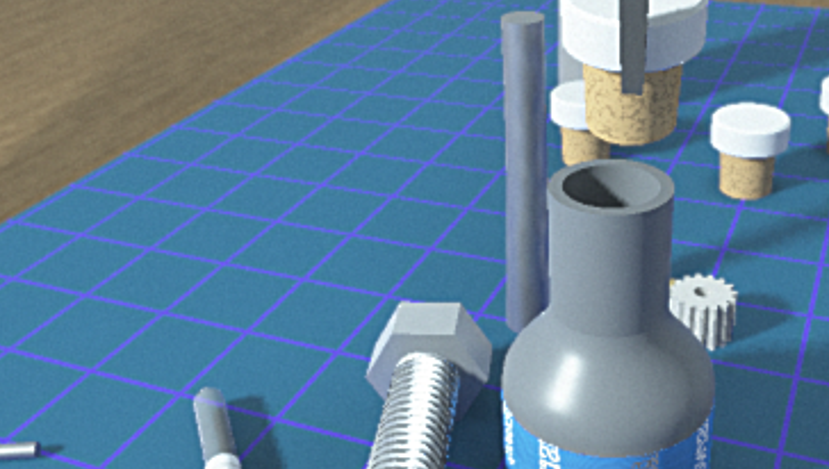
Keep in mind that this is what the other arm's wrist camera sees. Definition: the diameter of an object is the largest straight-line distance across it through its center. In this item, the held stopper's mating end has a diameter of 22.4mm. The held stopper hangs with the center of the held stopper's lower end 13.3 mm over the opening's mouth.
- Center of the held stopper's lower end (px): (630, 119)
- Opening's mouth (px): (610, 185)
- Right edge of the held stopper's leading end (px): (676, 120)
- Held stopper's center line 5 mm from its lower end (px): (631, 101)
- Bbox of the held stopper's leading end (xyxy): [585, 96, 676, 144]
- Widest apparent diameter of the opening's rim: 98 px
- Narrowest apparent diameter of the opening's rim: 44 px
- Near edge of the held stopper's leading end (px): (630, 144)
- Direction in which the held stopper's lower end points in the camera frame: [0.05, 0.80, 0.59]
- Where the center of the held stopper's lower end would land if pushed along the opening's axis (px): (629, 171)

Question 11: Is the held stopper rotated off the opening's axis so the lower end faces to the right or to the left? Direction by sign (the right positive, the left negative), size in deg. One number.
0.0

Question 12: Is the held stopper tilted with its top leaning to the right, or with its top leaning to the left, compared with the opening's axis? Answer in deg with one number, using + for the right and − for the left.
0.0

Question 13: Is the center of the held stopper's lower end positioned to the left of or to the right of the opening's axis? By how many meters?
Right, 0.0043 m

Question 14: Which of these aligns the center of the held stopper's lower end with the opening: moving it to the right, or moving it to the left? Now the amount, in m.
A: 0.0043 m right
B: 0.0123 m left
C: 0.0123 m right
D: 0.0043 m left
D

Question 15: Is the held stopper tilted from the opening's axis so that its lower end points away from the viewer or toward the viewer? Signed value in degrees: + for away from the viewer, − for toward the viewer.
9.4

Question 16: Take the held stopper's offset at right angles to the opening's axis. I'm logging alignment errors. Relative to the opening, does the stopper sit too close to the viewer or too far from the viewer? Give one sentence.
It sits too far from the viewer.

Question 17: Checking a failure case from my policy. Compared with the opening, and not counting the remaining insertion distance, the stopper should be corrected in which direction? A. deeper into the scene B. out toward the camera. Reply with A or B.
B
